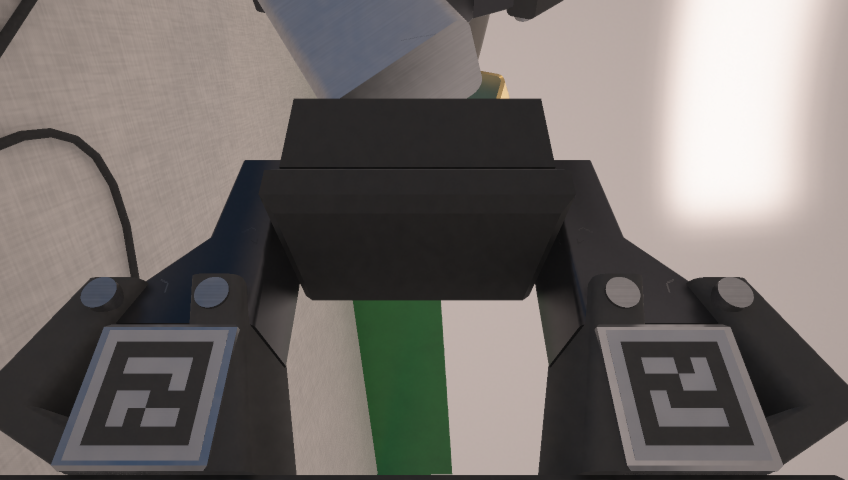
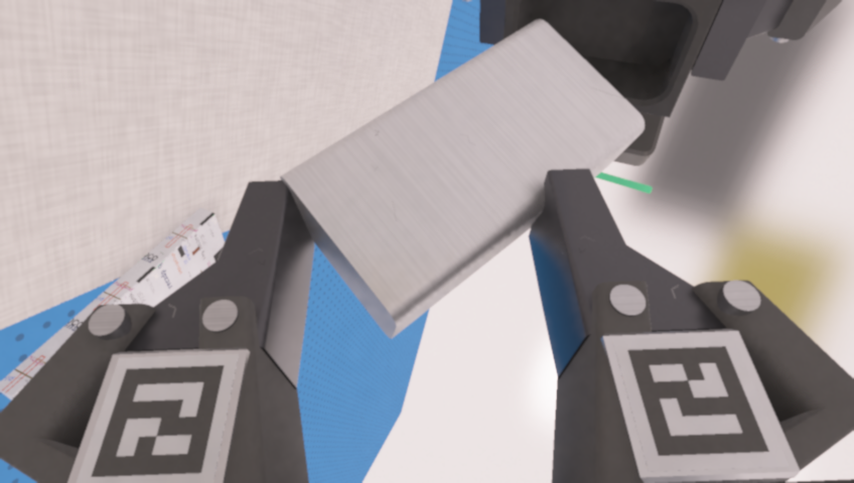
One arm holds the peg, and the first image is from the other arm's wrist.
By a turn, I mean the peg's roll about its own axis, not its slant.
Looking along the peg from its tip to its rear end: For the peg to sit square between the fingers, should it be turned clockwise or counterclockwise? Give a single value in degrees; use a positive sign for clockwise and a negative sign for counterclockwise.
12
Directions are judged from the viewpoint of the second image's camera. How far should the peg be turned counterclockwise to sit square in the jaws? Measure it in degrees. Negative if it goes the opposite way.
12
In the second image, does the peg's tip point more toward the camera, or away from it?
Away
